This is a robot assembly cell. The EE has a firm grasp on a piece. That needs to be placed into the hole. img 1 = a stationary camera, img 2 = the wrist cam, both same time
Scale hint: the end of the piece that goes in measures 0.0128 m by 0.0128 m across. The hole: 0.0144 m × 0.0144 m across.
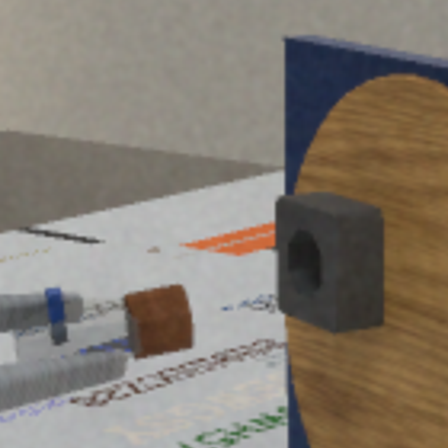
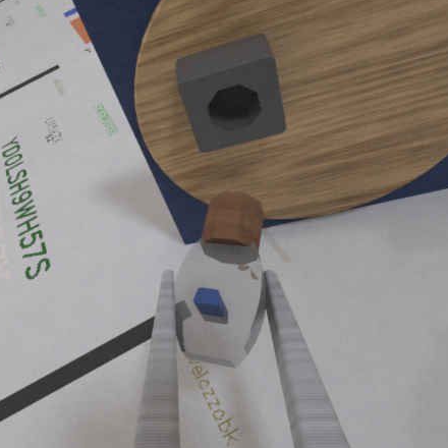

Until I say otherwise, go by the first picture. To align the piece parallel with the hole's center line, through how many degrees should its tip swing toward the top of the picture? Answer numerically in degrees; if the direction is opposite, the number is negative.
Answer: -3
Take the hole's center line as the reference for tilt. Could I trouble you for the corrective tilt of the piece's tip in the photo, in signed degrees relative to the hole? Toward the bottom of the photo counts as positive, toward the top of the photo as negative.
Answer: +3°
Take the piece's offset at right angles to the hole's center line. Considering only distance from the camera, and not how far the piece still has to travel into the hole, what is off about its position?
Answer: It is too far from the camera
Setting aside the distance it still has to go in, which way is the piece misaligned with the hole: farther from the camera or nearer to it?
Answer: Farther
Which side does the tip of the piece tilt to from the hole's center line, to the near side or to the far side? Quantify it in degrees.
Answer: near side, 20°
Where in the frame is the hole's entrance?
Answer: (304, 263)
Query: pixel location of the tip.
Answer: (187, 315)
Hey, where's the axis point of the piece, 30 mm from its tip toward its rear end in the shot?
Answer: (53, 341)
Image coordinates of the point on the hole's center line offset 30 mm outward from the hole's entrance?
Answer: (187, 278)
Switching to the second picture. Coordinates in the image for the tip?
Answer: (237, 205)
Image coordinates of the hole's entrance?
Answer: (234, 109)
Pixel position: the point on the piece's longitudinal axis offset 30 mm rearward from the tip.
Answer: (215, 321)
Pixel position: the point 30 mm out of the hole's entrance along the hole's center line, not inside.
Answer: (250, 182)
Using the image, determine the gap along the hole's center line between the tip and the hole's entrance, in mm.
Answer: 27.5 mm
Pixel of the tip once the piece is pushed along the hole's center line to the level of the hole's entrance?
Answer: (224, 138)
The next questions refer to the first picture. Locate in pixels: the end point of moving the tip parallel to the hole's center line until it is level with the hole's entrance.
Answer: (294, 301)
